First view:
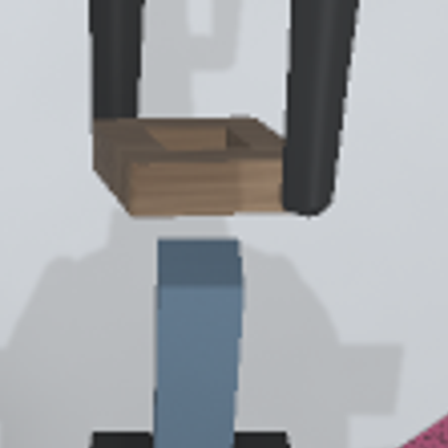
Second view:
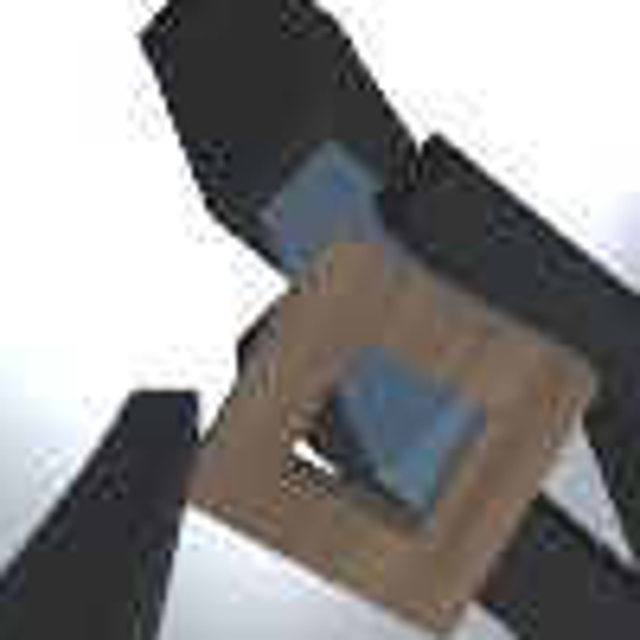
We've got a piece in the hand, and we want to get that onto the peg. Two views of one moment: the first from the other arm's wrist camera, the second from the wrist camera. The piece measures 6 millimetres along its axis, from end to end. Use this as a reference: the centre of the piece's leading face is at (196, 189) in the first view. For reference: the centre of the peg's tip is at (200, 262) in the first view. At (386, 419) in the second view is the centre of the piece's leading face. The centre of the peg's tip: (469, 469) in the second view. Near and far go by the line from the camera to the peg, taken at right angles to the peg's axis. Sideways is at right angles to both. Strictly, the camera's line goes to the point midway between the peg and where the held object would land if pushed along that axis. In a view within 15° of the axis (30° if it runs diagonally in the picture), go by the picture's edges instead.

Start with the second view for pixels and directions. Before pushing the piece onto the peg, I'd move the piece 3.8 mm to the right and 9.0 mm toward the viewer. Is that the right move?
Not yet. That move goes the wrong way. Swing the piece's tail end 4.3° to the right and 15.9° away from the viewer, pivoting on its leading end. Twist it 13.3° clockwise, as seen from its tail end. Shift the piece 3.8 mm to the right and 9.0 mm away from the viewer. Then slide it straight on.
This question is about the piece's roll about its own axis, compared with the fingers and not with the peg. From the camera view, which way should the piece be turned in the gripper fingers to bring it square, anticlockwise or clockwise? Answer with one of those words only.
anticlockwise
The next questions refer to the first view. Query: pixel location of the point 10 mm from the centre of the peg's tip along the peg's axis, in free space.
(203, 189)
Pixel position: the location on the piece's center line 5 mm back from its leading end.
(198, 149)
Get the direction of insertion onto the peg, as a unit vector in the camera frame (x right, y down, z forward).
[0.00, 0.70, 0.71]
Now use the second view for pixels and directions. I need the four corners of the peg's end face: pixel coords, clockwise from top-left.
(469, 384), (559, 459), (469, 551), (377, 479)
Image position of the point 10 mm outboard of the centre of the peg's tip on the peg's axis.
(502, 533)
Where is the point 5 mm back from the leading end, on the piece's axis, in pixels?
(387, 435)
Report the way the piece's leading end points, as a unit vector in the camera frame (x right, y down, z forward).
[0.00, -0.20, 0.98]
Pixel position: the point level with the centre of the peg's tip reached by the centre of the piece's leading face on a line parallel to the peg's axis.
(375, 396)
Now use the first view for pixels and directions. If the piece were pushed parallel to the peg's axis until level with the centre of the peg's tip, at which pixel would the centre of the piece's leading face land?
(195, 216)
